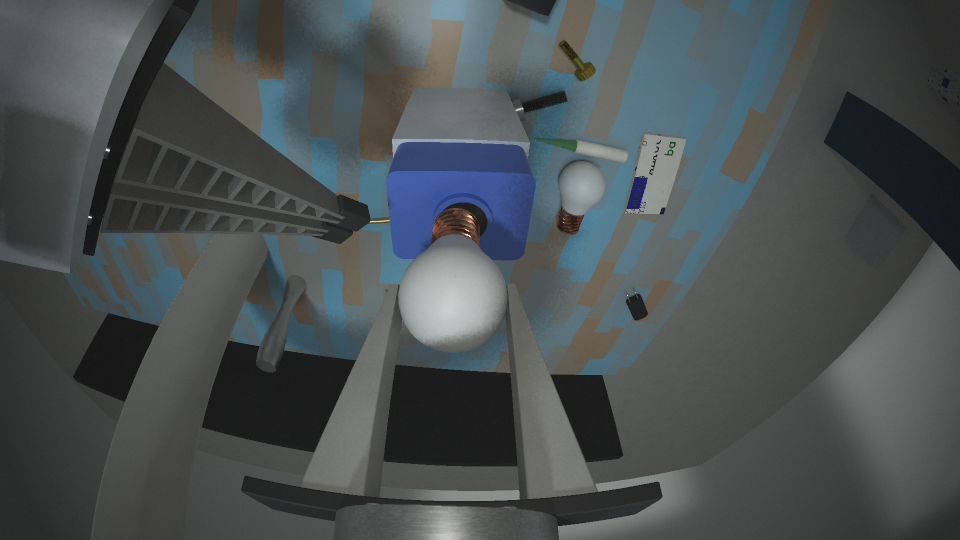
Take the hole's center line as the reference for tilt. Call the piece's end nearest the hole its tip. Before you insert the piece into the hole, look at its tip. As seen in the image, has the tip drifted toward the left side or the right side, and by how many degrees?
The right side, 2 degrees
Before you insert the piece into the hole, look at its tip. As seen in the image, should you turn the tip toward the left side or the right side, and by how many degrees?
The left side, 2 degrees
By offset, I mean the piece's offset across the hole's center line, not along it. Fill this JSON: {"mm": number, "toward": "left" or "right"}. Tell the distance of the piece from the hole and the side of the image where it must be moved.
{"mm": 3.5, "toward": "right"}
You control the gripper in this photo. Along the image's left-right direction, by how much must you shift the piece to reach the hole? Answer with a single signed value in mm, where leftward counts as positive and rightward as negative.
-3.5 mm
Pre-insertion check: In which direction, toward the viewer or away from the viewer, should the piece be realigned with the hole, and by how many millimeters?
Toward the viewer, 1.3 mm
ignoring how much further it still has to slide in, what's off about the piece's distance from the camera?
it's too far
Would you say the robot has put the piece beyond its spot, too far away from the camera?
Yes
